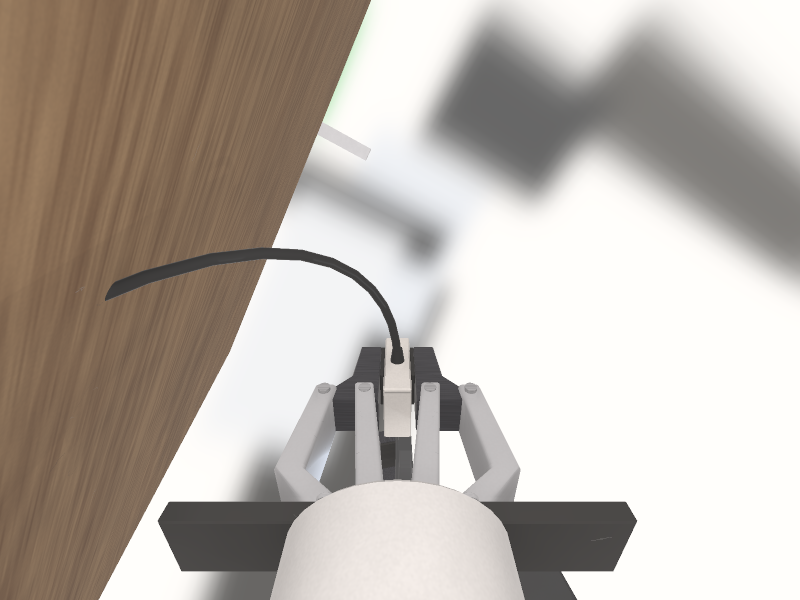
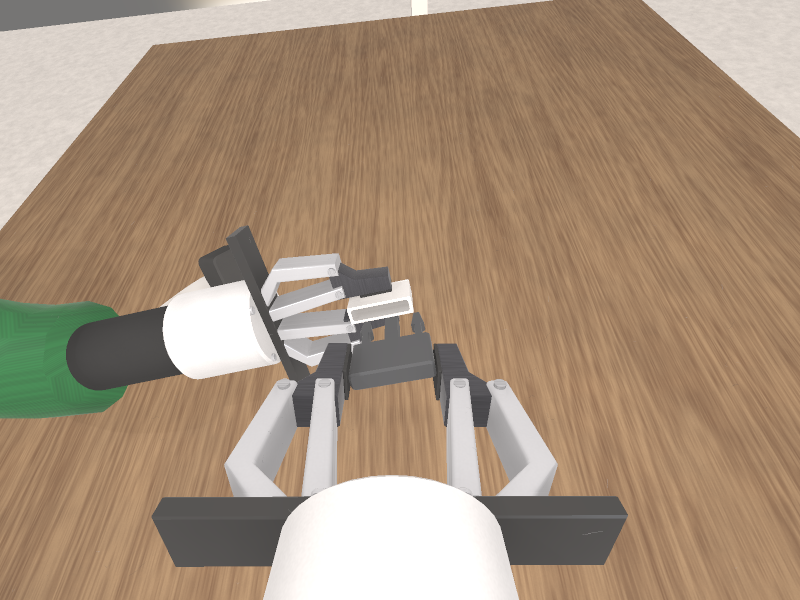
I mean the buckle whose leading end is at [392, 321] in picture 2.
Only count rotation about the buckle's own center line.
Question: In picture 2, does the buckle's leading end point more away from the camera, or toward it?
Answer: Away
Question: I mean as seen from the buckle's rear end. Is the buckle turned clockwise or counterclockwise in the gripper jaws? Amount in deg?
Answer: Counterclockwise, 12°
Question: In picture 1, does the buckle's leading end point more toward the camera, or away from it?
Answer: Toward
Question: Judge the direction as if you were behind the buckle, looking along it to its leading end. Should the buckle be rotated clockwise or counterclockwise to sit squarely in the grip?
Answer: Clockwise
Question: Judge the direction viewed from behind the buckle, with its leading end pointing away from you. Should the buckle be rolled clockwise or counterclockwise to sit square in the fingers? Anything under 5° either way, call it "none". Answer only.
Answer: Clockwise
